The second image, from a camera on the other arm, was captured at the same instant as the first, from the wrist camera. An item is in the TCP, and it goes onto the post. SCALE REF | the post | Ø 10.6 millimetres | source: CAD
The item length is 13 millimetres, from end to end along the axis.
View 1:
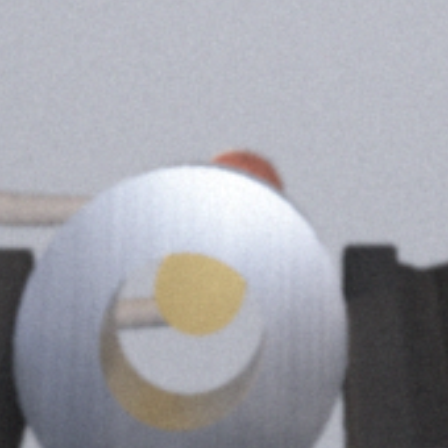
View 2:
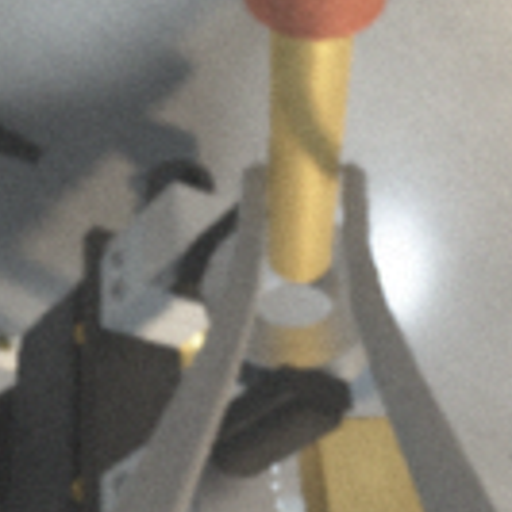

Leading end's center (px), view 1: [191, 313]
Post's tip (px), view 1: [199, 287]
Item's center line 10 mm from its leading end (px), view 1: [184, 333]
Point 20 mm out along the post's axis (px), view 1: [180, 332]
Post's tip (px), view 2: [298, 255]
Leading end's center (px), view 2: [293, 286]
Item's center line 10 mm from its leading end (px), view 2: [293, 313]
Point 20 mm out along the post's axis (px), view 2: [295, 316]
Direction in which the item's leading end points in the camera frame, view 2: [0.00, -0.57, -0.82]
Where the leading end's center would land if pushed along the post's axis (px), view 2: [295, 256]
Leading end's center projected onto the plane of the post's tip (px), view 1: [199, 293]
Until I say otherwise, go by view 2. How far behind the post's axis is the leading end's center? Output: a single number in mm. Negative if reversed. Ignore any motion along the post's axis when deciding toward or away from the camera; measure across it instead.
-0.1
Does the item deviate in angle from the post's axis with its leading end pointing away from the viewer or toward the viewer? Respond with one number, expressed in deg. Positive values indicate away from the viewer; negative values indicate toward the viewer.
-2
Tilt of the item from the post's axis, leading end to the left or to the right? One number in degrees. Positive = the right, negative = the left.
-2
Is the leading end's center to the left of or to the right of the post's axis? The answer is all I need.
Left
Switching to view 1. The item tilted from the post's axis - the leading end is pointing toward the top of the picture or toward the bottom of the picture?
Down
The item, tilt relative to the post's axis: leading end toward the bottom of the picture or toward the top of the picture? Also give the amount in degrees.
2° down
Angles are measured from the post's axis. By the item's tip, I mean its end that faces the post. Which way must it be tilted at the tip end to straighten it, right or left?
right
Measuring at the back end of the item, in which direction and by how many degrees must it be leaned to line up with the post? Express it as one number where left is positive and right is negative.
+2°
